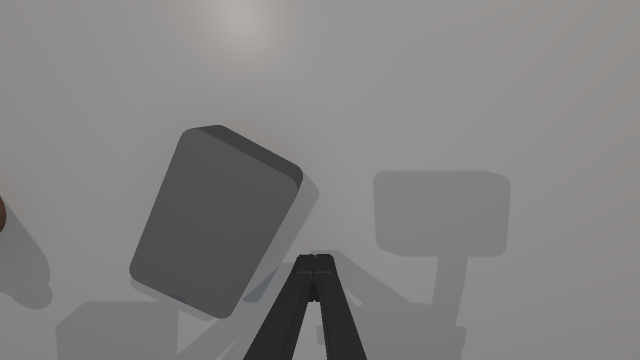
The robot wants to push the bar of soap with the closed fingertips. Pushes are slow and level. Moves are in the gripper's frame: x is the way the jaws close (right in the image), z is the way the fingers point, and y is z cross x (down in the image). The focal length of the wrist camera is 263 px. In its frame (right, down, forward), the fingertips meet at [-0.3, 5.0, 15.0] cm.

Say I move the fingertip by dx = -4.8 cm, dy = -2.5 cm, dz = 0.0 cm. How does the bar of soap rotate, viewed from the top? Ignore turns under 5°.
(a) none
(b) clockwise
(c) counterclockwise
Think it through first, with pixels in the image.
The push goes from [315, 267] to [227, 229].
In the image, it goes mostly left.
The center of mass is at [219, 222].
The push's line passes through the center of mass.
Pushing left, through the center of mass, slides it with almost no turn.
Answer: a

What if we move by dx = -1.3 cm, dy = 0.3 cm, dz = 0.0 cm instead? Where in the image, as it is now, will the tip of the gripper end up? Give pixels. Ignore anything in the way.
[293, 272]

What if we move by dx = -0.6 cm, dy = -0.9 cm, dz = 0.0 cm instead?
[304, 253]
